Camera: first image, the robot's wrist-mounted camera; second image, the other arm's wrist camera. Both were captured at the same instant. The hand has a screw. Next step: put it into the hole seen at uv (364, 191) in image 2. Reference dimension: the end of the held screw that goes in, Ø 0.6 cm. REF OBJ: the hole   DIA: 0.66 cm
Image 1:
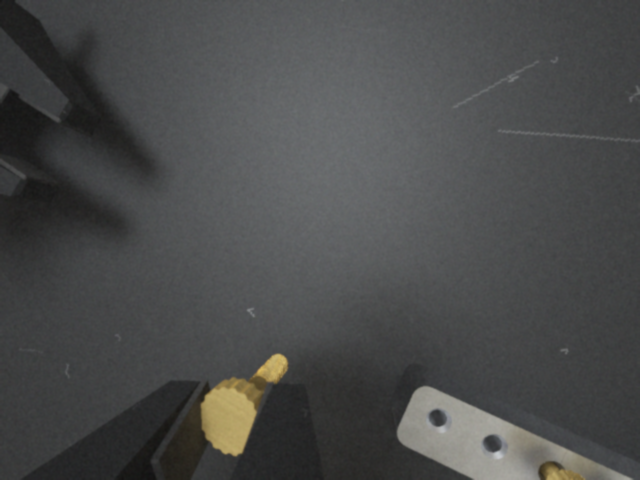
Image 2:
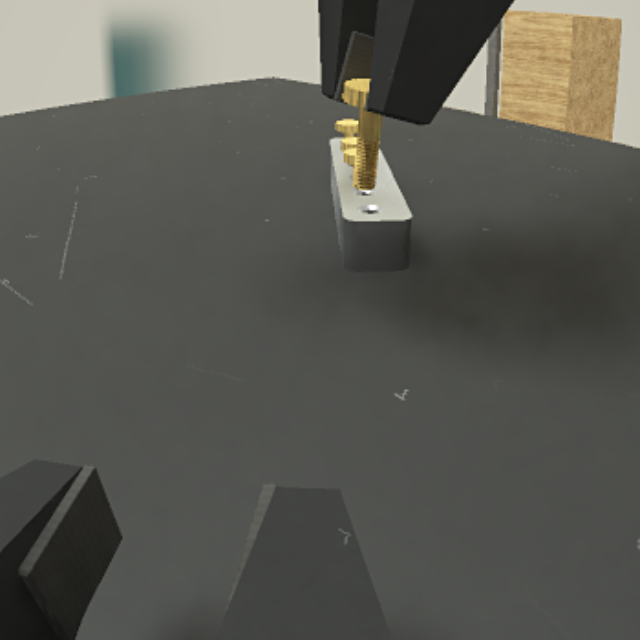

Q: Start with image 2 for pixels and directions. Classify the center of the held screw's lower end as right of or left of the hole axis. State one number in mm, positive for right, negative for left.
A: -0.2
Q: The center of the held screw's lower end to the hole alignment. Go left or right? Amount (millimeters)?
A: 0.2 mm right
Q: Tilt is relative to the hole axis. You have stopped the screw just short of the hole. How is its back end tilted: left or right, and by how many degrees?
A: Right, 4.3°
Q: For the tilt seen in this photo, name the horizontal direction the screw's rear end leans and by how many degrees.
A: Right, 4.3°
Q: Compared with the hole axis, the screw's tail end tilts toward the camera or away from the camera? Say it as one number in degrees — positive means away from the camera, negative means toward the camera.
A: -6.2
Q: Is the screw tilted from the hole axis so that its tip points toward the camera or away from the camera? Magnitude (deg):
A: 6.2° away
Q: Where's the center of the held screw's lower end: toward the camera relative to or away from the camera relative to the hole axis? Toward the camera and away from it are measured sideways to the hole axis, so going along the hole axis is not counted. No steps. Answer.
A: toward
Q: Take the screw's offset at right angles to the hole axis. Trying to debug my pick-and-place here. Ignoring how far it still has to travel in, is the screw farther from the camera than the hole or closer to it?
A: Closer
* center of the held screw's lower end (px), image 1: (279, 363)
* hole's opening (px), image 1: (494, 446)
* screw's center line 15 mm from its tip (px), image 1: (255, 390)
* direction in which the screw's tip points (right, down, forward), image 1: [0.25, -0.03, 0.97]
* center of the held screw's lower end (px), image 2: (364, 186)
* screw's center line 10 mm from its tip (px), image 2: (367, 150)
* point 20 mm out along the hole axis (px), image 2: (365, 142)
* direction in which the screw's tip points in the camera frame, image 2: [-0.07, 0.90, 0.42]
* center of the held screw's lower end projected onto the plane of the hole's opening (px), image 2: (362, 283)
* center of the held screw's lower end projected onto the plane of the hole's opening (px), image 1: (298, 331)
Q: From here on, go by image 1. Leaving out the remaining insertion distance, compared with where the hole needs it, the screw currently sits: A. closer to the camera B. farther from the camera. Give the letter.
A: A
